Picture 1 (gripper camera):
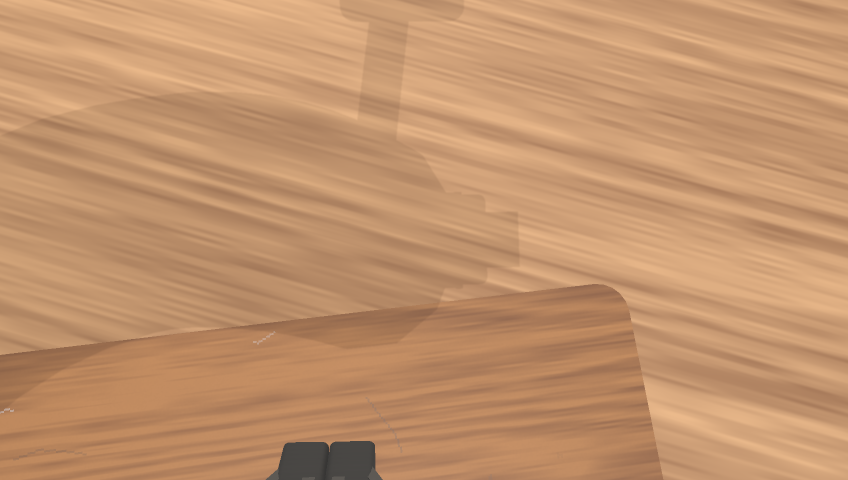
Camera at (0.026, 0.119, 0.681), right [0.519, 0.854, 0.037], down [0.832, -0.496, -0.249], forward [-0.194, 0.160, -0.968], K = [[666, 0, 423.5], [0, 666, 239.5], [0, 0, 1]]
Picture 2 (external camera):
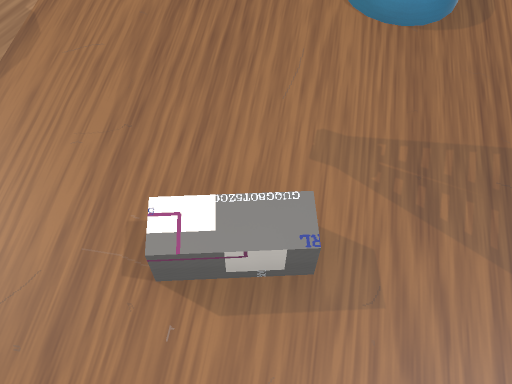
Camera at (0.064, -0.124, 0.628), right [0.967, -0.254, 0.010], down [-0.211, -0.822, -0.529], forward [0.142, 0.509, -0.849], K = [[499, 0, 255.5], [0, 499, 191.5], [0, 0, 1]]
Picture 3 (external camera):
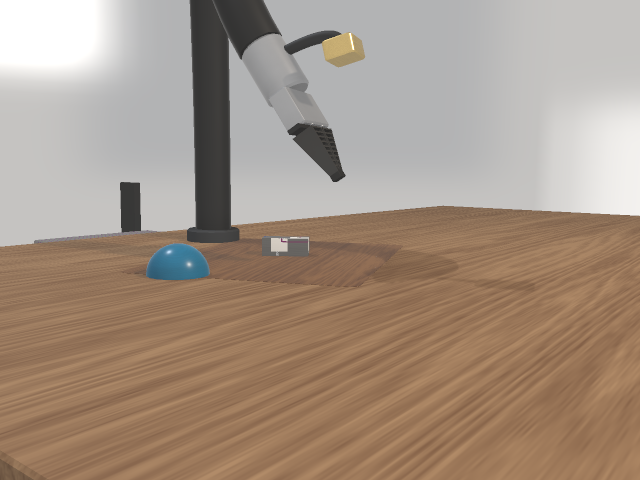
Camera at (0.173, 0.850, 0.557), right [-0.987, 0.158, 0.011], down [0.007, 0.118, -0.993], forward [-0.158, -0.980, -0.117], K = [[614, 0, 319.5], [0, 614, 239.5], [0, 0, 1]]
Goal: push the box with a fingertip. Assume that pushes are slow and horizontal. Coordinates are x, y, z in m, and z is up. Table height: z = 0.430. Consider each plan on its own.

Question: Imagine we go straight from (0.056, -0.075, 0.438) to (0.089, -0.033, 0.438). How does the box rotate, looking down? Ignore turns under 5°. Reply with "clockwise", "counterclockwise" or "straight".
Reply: counterclockwise

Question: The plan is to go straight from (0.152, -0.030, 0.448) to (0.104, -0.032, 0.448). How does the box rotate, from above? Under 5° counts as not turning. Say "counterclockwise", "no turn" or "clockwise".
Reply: no turn

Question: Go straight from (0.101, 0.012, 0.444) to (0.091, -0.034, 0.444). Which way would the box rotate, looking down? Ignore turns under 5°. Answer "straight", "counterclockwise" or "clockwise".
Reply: clockwise

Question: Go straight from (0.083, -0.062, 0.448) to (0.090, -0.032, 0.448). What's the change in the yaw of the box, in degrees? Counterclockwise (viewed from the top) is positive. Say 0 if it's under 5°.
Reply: 34

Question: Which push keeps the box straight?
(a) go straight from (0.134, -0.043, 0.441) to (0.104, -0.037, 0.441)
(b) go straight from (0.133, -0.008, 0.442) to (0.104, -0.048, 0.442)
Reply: (a)
